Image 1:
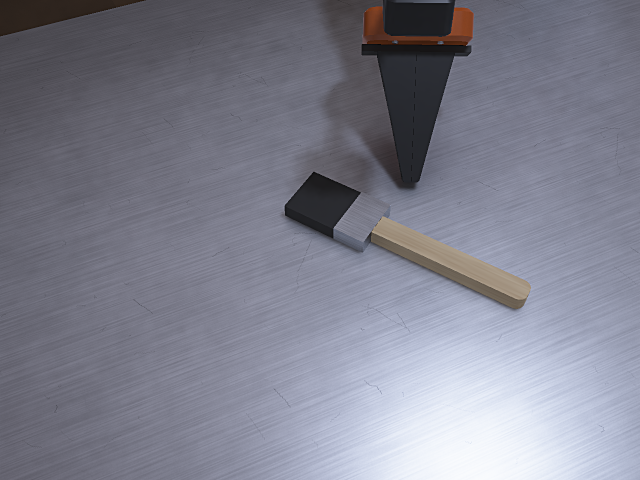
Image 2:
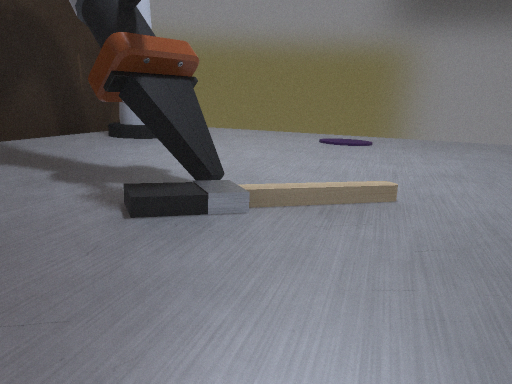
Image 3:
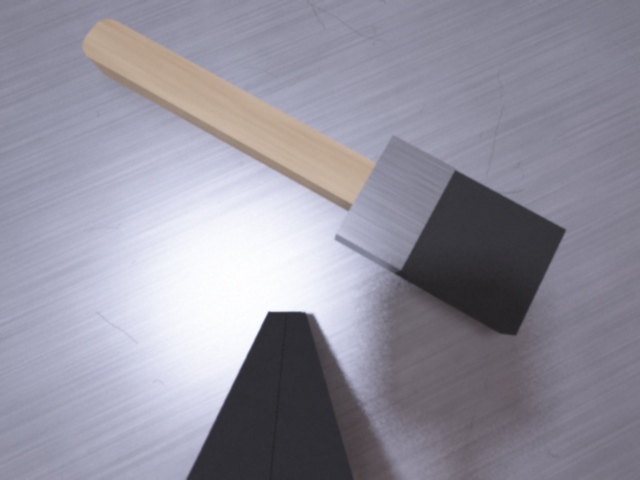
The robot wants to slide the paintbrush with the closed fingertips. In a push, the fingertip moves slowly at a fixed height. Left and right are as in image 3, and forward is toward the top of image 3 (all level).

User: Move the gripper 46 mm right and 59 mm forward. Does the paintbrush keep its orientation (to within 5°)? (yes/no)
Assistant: no

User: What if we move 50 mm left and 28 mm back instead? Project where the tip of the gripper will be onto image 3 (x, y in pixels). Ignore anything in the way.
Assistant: [140, 405]

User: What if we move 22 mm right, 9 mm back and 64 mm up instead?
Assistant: [375, 381]
